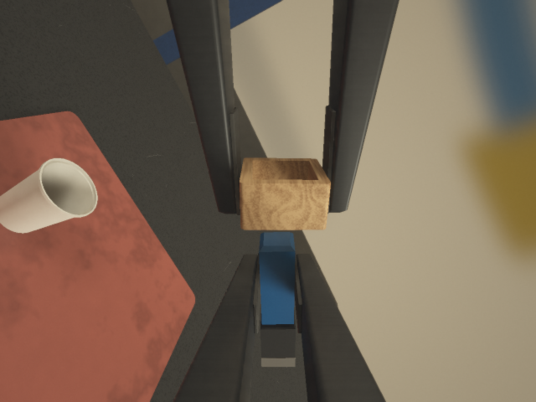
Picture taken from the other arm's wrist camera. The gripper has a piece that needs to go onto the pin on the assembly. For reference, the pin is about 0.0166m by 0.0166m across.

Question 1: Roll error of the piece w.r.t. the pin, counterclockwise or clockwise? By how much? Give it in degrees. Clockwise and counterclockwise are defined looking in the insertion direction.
counterclockwise, 2°
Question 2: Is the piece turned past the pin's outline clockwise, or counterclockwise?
counterclockwise
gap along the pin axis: 15 mm
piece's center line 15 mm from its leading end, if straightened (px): [281, 180]
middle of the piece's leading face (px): [281, 211]
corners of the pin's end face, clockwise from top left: [264, 232], [289, 232], [290, 245], [263, 245]
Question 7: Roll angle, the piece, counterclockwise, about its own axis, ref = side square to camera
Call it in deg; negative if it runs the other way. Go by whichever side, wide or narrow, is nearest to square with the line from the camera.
4
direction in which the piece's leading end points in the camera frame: [-0.02, 0.90, 0.43]
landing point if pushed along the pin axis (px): [281, 241]
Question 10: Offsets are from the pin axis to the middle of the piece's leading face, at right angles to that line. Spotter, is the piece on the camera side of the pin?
Yes
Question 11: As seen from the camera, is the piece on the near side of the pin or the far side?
near
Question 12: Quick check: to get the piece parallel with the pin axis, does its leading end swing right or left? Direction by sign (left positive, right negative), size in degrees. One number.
-2
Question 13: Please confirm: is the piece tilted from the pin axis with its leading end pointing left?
yes
